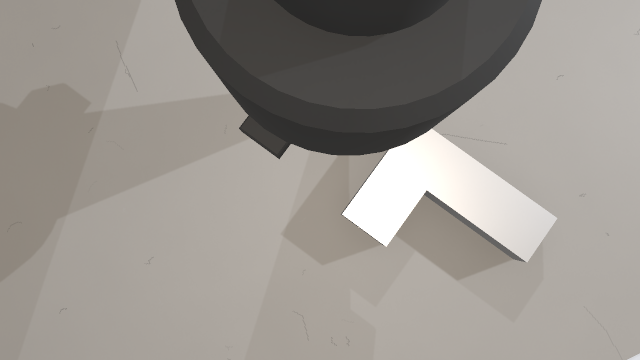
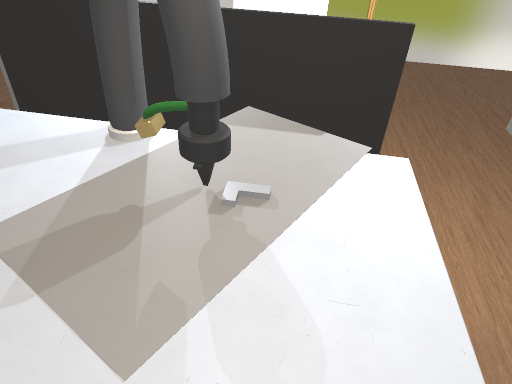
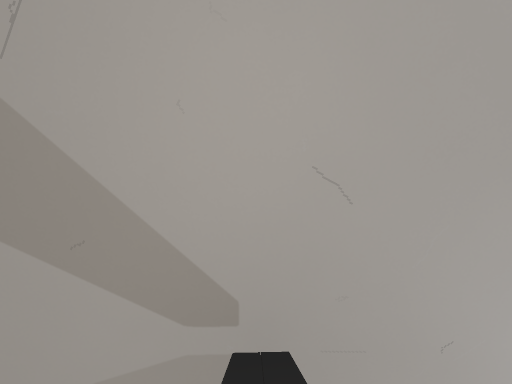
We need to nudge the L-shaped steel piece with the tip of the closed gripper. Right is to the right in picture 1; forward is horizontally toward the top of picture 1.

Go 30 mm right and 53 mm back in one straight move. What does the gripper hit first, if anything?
The L-shaped steel piece
